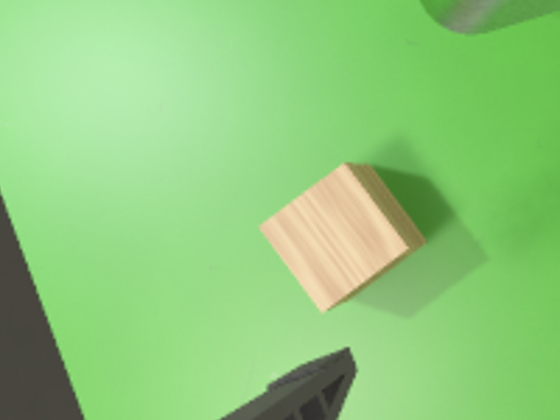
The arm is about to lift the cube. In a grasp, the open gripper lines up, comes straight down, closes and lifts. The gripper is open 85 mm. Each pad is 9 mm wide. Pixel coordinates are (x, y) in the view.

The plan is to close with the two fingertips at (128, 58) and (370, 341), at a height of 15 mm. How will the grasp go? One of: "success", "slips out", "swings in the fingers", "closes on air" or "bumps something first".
slips out
